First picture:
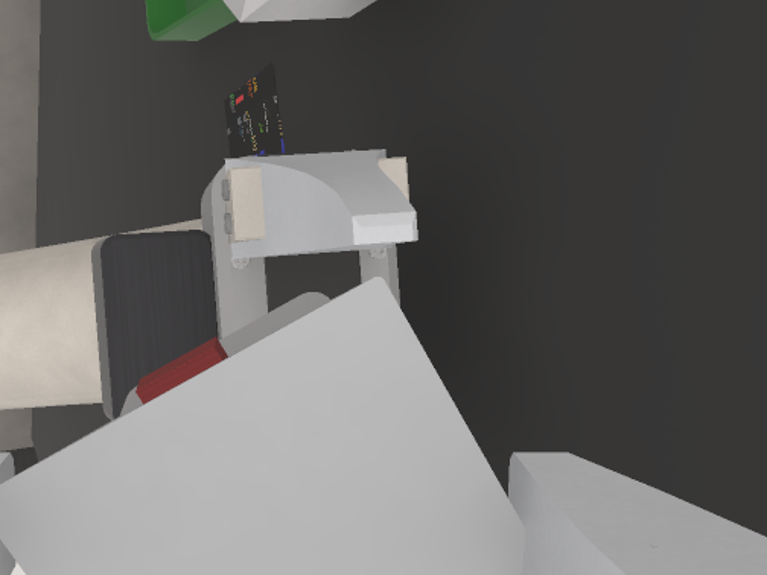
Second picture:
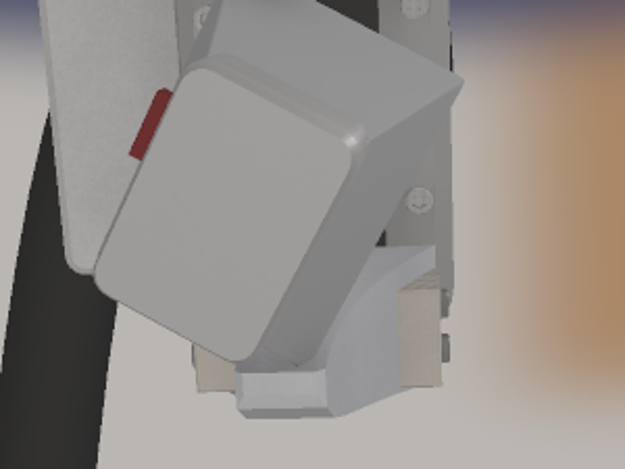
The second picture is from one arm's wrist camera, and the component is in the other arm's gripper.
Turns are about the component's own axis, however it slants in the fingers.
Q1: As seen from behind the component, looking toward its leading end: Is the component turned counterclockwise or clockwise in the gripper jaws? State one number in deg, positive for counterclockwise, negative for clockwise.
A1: +30
